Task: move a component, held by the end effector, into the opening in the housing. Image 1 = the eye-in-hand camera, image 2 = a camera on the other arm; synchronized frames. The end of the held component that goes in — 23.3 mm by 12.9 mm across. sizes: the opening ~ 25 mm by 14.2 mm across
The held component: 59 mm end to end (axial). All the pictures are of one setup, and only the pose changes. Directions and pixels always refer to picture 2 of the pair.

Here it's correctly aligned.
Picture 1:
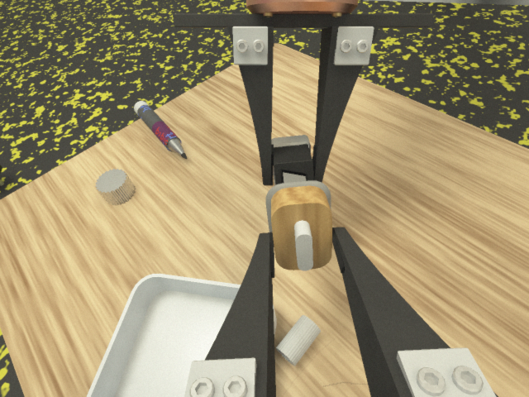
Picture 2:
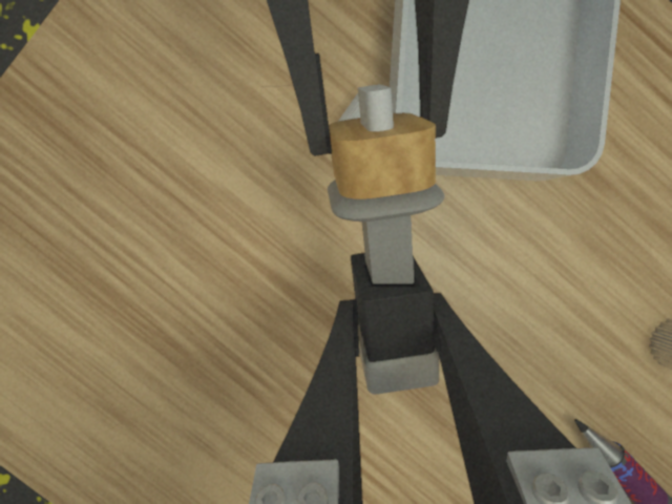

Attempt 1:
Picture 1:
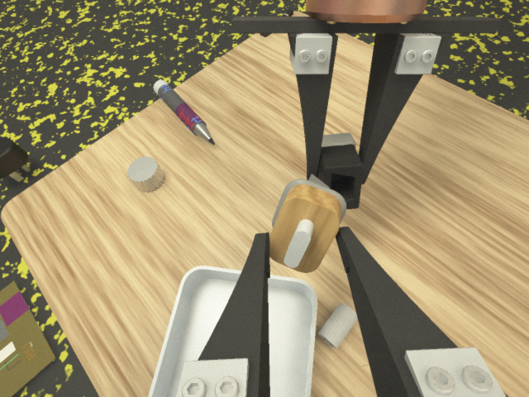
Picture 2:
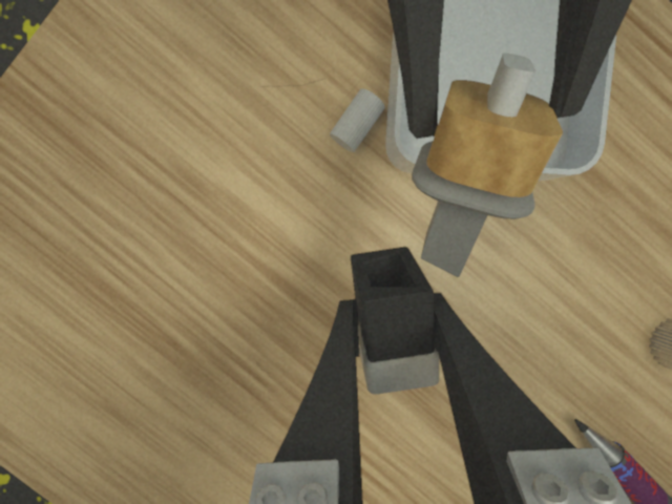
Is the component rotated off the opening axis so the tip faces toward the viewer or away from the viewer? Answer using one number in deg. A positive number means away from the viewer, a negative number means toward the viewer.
9.4
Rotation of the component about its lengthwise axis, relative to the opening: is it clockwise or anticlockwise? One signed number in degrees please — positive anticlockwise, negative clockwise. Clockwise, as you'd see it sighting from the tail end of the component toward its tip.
-21.9
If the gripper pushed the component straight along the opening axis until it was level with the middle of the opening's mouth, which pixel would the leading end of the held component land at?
(441, 267)

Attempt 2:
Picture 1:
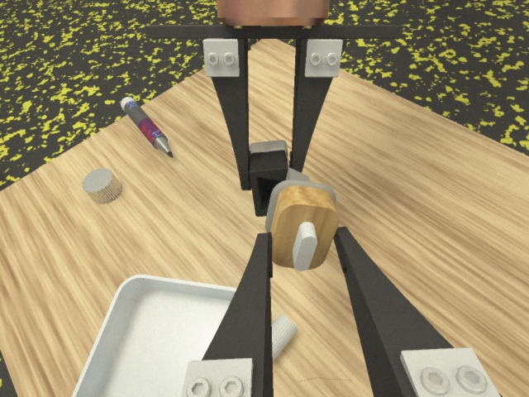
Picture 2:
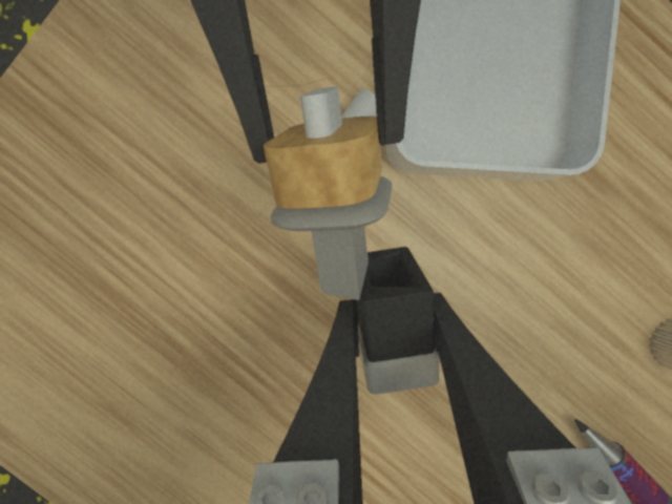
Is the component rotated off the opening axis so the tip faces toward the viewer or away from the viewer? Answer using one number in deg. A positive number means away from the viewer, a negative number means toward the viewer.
0.0
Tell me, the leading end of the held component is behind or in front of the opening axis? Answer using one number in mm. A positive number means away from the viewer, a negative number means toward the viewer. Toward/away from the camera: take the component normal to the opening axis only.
-7.7
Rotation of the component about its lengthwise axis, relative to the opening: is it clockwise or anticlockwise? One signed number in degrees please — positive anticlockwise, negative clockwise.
-15.4
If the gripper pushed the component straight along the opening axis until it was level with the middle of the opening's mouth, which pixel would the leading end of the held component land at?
(346, 286)
